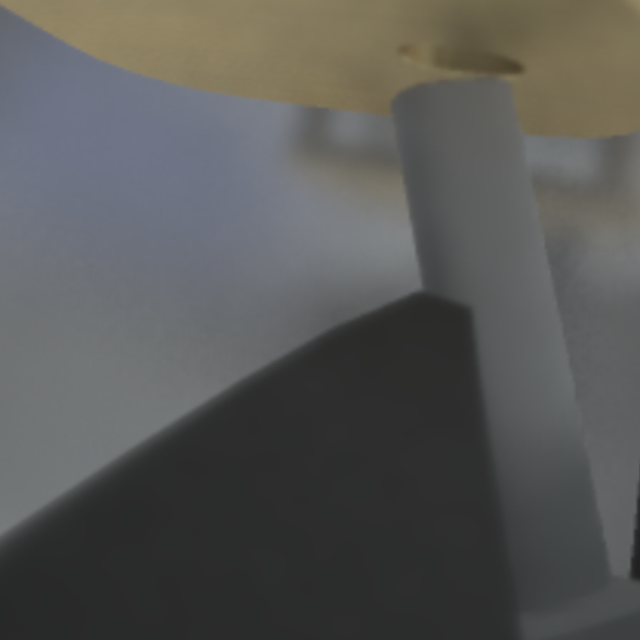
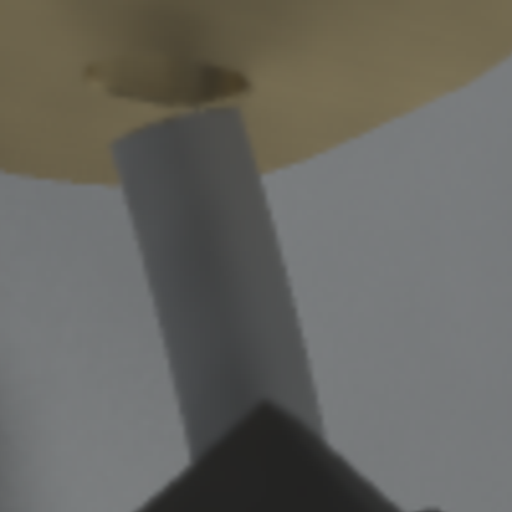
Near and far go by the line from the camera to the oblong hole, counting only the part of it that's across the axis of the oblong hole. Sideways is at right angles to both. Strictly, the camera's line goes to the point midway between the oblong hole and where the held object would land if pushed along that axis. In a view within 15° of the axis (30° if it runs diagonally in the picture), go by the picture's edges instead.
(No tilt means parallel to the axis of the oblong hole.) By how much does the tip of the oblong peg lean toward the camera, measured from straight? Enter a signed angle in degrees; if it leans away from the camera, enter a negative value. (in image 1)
-6°
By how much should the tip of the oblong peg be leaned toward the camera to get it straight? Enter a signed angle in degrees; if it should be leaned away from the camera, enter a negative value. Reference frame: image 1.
6°
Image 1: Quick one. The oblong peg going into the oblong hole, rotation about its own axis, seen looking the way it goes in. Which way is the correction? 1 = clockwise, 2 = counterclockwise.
2
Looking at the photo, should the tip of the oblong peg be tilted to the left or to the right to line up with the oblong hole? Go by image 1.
To the right.
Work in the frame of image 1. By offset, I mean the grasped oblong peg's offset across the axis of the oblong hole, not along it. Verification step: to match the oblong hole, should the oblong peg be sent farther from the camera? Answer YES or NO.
YES
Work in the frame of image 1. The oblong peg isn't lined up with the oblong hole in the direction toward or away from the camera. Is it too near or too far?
Too near
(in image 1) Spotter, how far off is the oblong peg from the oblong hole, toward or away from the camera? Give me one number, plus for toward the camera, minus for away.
+0.8 mm
